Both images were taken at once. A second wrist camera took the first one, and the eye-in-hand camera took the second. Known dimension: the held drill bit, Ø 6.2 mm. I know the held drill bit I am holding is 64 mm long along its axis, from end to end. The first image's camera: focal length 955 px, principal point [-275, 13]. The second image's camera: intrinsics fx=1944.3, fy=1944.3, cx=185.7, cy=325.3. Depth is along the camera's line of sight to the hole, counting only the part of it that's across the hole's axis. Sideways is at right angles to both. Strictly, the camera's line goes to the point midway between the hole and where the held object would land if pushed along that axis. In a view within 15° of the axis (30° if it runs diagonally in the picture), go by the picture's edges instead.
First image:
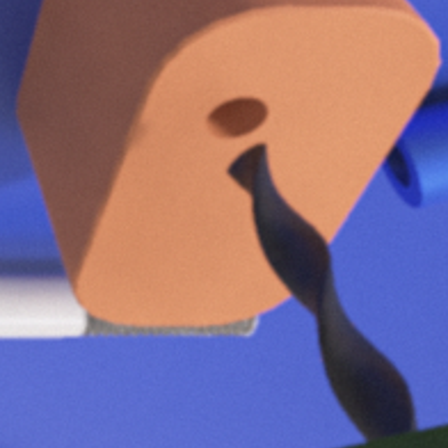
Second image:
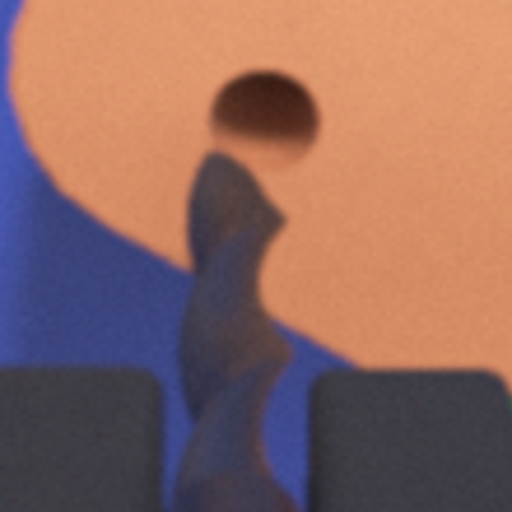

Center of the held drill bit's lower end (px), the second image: [236, 188]
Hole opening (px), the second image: [264, 122]
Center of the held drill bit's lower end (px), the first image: [246, 158]
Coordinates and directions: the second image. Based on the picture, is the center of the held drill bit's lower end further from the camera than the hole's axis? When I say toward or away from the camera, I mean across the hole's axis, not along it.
Yes
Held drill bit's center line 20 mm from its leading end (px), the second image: [236, 352]
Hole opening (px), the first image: [236, 118]
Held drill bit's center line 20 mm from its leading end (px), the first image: [328, 311]
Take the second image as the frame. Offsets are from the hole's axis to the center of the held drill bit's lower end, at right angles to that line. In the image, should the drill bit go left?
No
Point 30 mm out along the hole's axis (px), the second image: [253, 355]
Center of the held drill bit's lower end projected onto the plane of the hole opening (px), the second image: [240, 140]
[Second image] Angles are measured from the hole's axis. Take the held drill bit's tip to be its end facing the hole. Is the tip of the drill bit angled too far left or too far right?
Too far left
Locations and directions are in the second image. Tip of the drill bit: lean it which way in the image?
Right
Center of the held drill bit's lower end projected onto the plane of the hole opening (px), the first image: [222, 114]
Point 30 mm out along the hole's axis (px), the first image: [359, 336]
